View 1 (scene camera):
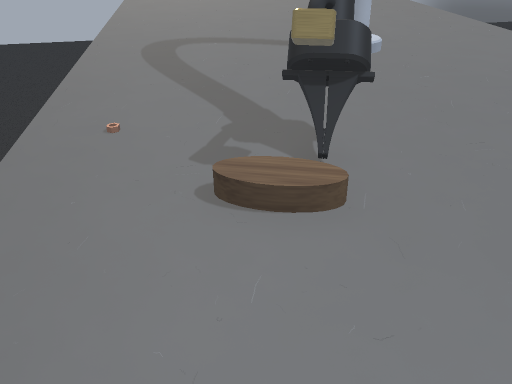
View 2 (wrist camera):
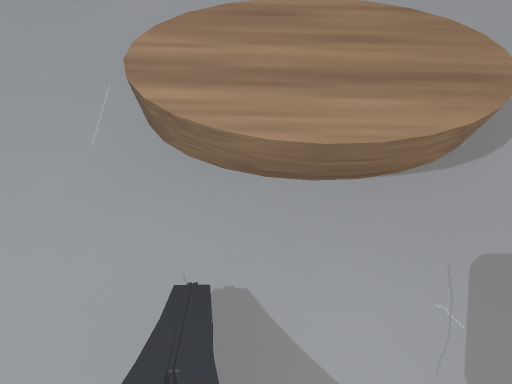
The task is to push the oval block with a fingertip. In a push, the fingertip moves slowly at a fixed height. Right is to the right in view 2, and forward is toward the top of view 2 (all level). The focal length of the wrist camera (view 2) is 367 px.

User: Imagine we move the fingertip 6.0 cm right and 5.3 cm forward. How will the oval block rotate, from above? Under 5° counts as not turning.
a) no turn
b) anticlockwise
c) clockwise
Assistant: b
